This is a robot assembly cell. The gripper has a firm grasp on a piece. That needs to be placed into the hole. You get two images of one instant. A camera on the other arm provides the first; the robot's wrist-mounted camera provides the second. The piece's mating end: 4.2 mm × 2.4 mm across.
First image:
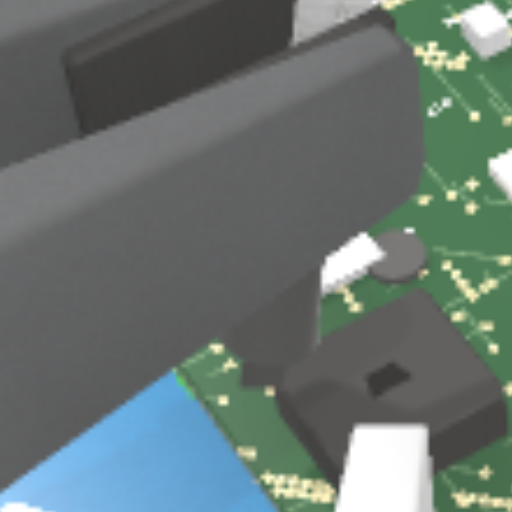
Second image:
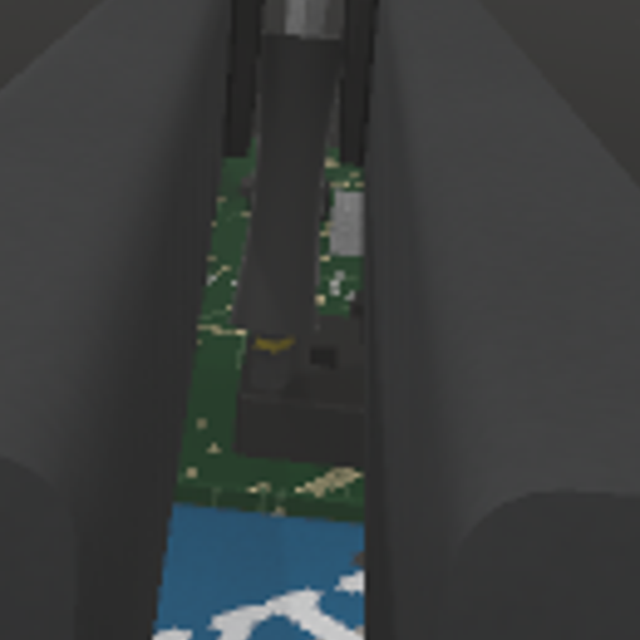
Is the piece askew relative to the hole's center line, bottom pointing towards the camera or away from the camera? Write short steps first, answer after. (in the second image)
If it were straight, the piece would be seen about 58° from end-on
It's seen about 78° from end-on
Its upper end leans 78 - 58 = 20° away from the camera, so its bottom points towards the camera
=> Towards
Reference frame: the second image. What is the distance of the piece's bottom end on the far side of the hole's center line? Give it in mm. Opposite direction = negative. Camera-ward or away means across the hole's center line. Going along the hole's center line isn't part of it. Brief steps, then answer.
The second image: bottom at [267, 386], hole at [323, 356]
The first image: bottom at [258, 379], hole at [385, 378]
Let g be the gap along the axis, d the offset away from the second image's camera, and s the offset to the right in the second image
s ≈ -5.2 mm
In the second image it looks -3.4 mm out along the axis: 0.86 g + 0.51 d + 0.01 s = -3.4
In the first image it looks -12.0 mm across the axis (right is positive): 0.92 d + 0.4 s = -12.0
Solving: g = 2.5 mm, d = -10.8 mm
=> -10.8
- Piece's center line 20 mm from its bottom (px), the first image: [290, 220]
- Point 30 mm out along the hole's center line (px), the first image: [349, 172]
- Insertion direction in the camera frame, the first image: [0.00, 0.52, 0.85]
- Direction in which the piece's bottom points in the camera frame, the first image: [-0.27, 0.66, 0.70]
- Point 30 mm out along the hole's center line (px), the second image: [354, 87]
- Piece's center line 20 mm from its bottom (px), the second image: [289, 180]
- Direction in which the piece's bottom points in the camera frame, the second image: [-0.10, 0.99, 0.03]
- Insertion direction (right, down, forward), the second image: [-0.10, 0.92, 0.37]
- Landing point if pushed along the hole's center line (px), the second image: [265, 408]
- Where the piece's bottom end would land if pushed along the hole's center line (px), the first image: [262, 394]
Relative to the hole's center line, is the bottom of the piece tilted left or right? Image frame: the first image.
Left
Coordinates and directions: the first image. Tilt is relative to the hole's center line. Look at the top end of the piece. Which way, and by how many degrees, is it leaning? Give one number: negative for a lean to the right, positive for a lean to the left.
-18°
